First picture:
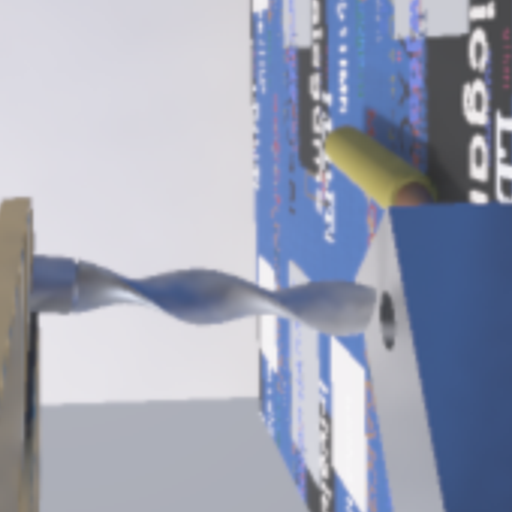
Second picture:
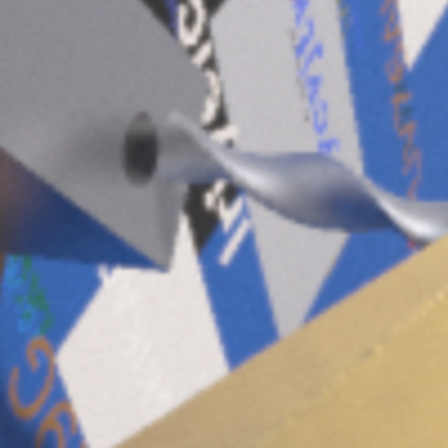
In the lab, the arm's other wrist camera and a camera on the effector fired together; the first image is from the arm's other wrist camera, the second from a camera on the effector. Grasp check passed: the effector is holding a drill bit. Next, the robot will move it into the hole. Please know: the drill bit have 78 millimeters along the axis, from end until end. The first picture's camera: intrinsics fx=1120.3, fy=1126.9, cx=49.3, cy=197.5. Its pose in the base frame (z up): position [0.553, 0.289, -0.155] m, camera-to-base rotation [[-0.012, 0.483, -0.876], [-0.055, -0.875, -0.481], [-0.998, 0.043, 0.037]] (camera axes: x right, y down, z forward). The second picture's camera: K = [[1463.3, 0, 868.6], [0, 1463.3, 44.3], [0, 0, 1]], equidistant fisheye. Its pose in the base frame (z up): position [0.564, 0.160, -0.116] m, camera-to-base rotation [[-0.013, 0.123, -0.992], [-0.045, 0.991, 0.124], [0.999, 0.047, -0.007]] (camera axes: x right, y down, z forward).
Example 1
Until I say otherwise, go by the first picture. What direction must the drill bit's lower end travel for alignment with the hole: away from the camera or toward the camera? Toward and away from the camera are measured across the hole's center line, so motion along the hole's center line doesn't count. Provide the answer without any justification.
Toward
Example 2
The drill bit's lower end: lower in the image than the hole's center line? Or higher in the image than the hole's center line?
Higher
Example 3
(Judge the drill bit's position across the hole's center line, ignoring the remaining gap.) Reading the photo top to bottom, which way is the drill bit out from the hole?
Toward the top
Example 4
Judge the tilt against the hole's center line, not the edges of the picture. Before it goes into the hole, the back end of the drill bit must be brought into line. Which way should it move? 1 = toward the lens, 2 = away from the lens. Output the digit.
2
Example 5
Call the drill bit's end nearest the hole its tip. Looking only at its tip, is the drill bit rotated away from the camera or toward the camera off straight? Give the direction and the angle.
Away from the camera, 9°
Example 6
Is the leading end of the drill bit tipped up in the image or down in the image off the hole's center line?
Down
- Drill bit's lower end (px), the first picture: [367, 310]
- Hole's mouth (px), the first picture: [387, 320]
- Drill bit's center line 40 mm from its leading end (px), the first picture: [97, 288]
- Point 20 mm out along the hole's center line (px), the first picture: [247, 326]
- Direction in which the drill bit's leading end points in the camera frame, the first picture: [0.99, 0.09, 0.11]
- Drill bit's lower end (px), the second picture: [169, 145]
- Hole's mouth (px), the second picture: [141, 151]
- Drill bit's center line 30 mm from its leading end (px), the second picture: [406, 217]
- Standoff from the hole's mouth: 2.1 mm
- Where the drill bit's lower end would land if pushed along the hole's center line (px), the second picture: [153, 144]
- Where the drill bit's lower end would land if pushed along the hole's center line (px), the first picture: [382, 310]
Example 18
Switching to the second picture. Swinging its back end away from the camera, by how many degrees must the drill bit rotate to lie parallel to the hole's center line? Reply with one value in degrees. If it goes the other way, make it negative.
1
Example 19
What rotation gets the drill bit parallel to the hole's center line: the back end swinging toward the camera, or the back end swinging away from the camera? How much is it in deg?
Away, 1°
